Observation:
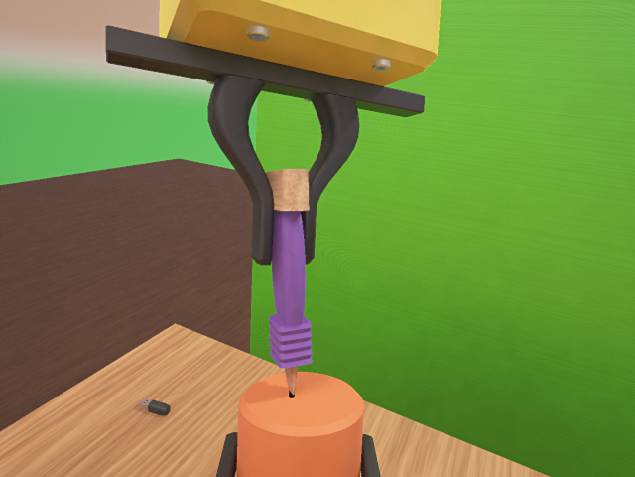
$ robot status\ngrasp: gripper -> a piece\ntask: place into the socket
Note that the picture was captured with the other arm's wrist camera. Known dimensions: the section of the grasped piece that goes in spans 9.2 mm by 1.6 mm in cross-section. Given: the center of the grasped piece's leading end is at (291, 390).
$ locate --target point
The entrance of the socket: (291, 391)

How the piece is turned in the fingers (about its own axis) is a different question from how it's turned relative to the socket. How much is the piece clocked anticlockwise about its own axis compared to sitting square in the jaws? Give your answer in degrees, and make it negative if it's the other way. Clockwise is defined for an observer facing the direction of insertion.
-6

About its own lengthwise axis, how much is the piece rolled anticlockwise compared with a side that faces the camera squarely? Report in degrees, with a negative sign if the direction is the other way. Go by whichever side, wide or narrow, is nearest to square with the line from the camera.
17

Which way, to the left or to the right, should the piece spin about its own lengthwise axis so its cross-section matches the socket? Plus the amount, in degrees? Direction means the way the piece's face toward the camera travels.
left, 19°

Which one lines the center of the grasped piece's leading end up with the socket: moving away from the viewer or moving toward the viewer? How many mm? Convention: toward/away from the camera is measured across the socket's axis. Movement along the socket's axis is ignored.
0.0 mm

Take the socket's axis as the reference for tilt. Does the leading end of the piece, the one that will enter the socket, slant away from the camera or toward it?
away

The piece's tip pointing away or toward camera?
away

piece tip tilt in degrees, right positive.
4

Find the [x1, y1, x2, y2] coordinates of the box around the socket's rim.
[288, 384, 294, 398]

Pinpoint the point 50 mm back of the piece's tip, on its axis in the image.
(286, 231)

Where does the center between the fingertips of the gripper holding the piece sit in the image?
(282, 263)

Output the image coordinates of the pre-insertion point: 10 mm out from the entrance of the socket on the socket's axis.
(293, 360)

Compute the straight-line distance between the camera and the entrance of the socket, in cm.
13.5 cm

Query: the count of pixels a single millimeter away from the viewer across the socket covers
1.5

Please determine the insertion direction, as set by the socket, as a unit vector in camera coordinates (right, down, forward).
[-0.05, 1.00, 0.08]

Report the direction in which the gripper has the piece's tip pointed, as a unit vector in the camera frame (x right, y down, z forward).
[0.02, 0.99, 0.12]

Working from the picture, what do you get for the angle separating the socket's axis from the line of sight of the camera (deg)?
64°

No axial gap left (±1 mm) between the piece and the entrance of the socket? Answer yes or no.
yes

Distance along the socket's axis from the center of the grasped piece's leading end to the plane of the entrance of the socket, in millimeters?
0.2 mm

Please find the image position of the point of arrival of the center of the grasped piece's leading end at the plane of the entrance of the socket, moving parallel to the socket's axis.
(291, 391)

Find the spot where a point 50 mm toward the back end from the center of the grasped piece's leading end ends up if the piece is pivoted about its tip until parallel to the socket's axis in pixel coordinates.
(298, 231)
